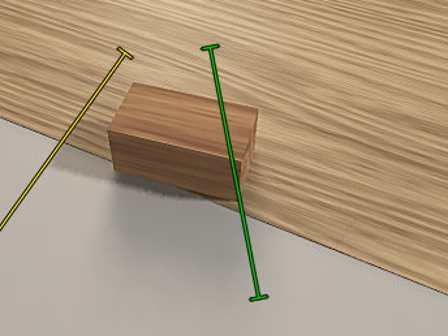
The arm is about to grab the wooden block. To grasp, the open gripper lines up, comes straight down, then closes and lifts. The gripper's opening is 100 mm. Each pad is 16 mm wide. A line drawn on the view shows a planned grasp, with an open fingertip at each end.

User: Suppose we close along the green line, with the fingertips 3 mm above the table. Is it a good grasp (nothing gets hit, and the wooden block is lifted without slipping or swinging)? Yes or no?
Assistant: Yes
